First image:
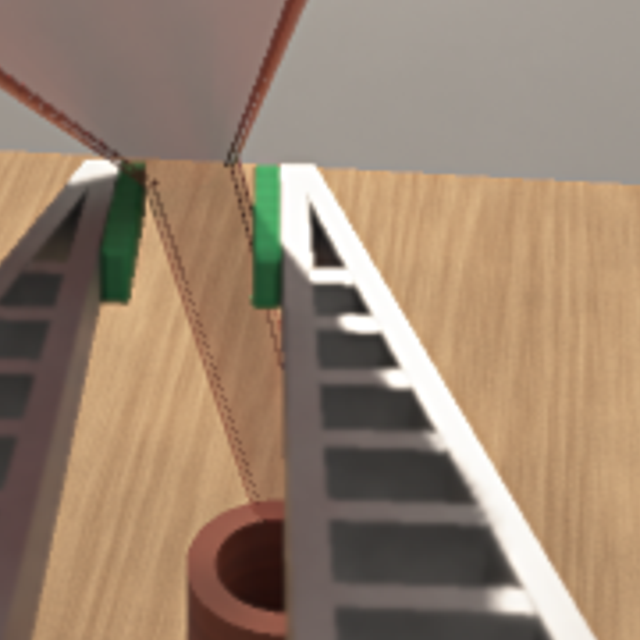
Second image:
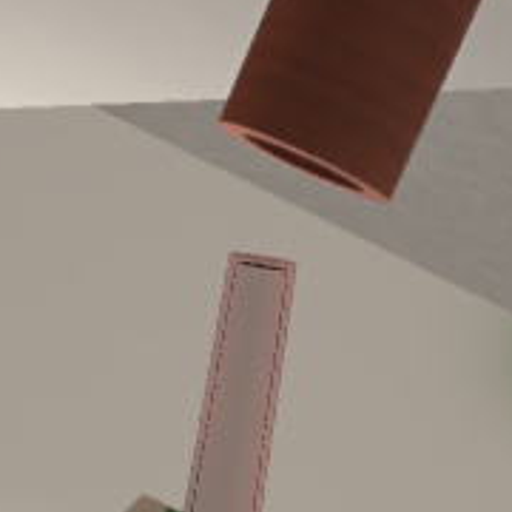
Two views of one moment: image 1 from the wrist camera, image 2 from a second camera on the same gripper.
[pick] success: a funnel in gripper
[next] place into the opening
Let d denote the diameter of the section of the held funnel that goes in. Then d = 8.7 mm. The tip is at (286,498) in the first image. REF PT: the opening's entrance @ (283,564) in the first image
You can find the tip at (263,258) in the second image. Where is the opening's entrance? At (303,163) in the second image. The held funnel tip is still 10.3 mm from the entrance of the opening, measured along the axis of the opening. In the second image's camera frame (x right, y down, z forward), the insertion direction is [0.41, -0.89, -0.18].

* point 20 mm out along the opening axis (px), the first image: (290,403)
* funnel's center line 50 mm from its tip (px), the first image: (145,13)
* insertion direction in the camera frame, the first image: [-0.02, 0.85, 0.52]
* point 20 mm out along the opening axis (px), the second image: (223,345)
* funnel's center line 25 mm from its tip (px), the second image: (225,494)
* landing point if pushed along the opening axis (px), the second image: (305,162)
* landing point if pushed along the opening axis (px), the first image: (283,579)
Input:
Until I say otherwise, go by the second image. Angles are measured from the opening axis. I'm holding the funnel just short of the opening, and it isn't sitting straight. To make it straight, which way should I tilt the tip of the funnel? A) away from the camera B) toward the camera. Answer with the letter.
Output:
A
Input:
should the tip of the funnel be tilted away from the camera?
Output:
yes
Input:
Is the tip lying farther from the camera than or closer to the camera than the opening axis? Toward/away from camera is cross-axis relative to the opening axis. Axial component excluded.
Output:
closer
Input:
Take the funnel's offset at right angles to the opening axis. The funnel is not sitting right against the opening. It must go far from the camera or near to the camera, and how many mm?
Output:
Far from the camera, by 2.1 mm.
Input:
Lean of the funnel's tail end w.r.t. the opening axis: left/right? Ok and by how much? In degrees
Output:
right, 15°
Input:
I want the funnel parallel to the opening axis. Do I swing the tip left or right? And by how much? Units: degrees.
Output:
right, 15°
